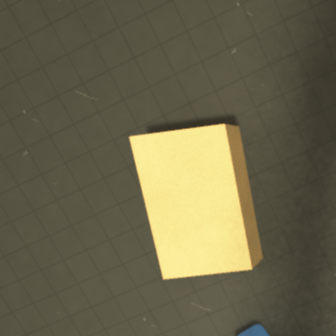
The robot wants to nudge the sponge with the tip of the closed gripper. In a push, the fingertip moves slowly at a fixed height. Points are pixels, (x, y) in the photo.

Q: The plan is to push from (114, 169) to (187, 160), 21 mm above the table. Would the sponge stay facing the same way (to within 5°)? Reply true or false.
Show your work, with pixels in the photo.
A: In the photo, it goes mostly right.
The center of mass is at (201, 202). Projected to the push's height, it's at (197, 203).
The push's line passes above the center of mass.
Pushing right, above the center of mass, turns it clockwise.
Answer: false
